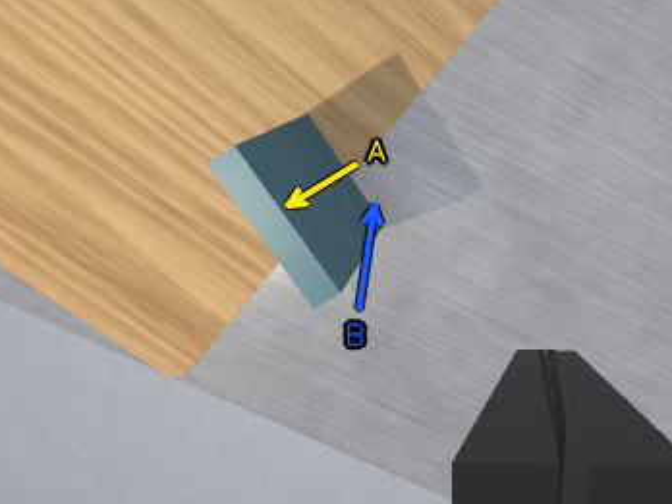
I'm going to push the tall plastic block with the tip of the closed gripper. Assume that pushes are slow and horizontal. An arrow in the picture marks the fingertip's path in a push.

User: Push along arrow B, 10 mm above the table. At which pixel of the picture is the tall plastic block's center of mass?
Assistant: (310, 199)

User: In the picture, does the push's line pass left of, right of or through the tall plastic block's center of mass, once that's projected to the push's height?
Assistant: Right of it

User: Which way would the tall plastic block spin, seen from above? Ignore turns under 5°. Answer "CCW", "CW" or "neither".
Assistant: CCW
